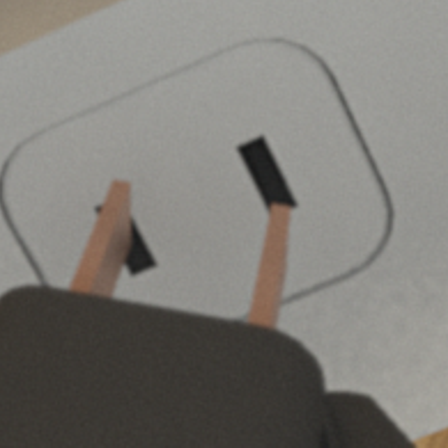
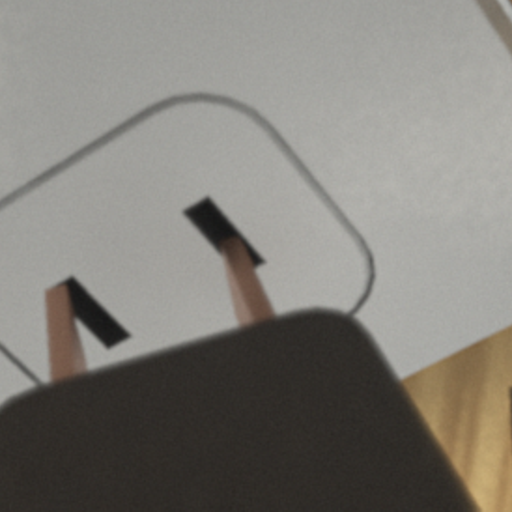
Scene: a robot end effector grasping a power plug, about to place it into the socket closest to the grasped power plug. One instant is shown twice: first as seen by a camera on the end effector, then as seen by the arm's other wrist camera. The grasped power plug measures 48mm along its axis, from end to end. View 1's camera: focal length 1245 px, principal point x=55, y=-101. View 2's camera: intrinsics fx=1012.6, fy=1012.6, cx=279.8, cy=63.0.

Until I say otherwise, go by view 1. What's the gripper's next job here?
Tilt the power plug's tail end 17° right and 4° towards the camera, pivoting on its tip. Roll it 26° counterclockwise, as seen from its tail end. Then slide it straight in.
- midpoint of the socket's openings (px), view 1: x=196, y=207
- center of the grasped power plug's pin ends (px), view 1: x=200, y=222
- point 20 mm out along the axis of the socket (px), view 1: x=229, y=361
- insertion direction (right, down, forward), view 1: [0.00, -0.28, 0.96]
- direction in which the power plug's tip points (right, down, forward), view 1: [0.28, -0.39, 0.88]
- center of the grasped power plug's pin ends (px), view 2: x=151, y=297
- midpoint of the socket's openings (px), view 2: x=156, y=276
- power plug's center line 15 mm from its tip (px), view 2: x=184, y=423
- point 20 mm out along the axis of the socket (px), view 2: x=115, y=500
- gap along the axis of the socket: 2.4 mm
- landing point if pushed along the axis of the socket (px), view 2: x=155, y=276
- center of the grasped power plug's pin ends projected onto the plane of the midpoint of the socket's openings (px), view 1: x=196, y=206
